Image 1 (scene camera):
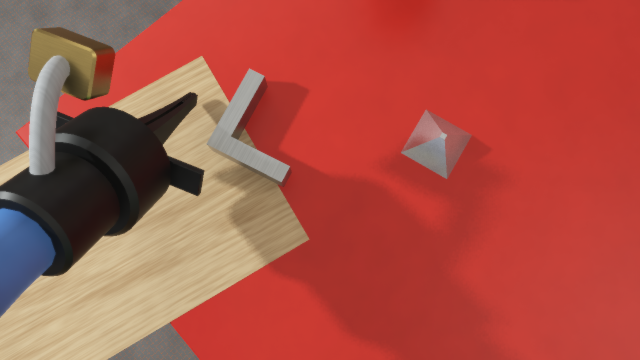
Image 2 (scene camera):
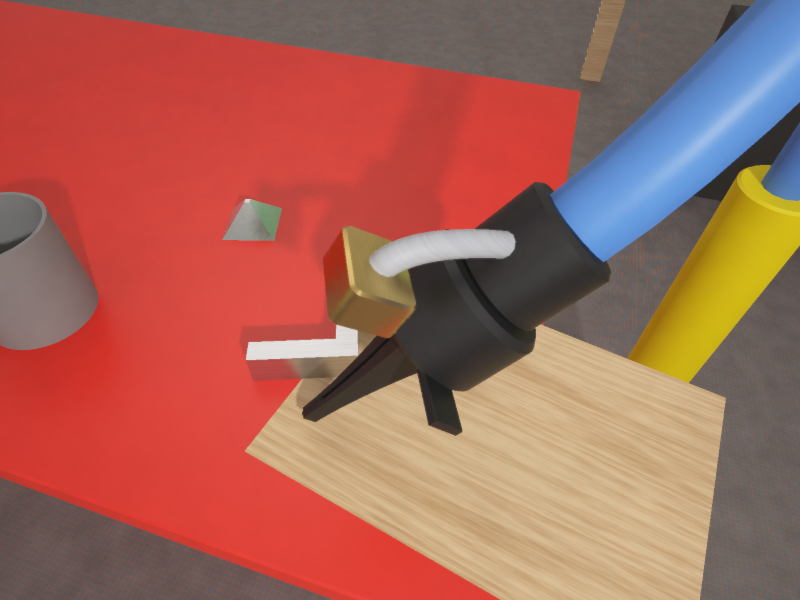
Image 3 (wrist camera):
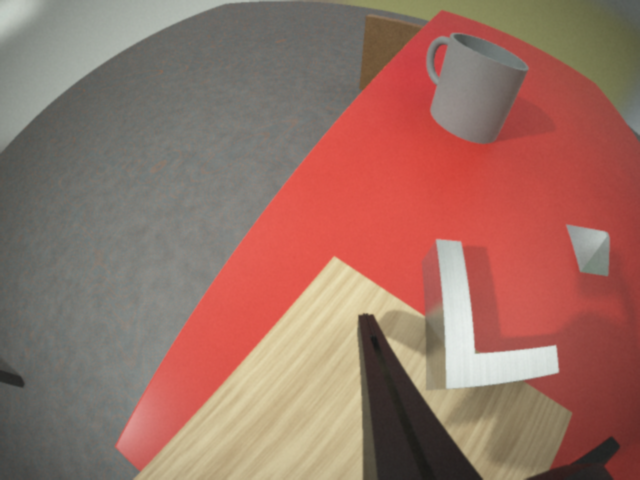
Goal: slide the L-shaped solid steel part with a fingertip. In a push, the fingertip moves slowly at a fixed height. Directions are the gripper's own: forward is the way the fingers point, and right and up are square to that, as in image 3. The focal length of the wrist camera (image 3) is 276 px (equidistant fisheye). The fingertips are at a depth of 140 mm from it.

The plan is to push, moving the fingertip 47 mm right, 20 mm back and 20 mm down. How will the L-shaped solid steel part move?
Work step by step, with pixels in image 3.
The push goes from (364, 322) to (451, 366).
In image 3, it goes mostly right.
The center of mass is at (473, 339).
The push's line passes below the center of mass.
Pushing right, below the center of mass, turns it counterclockwise.
Answer: It slides, and turns counterclockwise by about 15° (seen from above).
